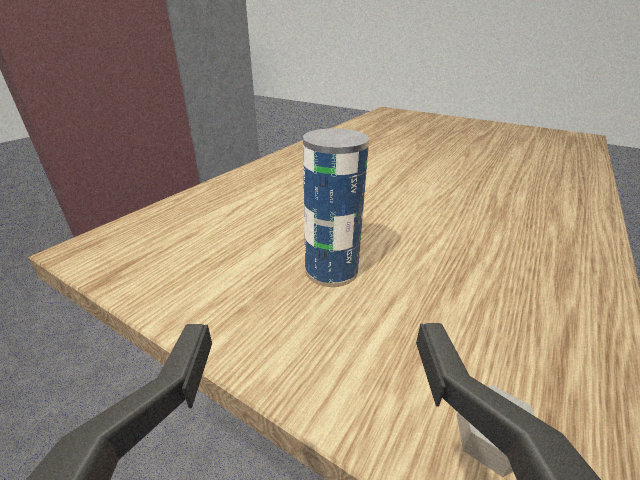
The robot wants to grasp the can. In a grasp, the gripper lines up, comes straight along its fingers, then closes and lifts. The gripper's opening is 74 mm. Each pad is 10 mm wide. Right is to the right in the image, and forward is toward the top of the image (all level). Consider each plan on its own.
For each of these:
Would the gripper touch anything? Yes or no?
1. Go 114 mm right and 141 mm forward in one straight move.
No
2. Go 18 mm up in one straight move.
No
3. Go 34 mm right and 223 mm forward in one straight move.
Yes
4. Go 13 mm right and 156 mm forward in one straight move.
No
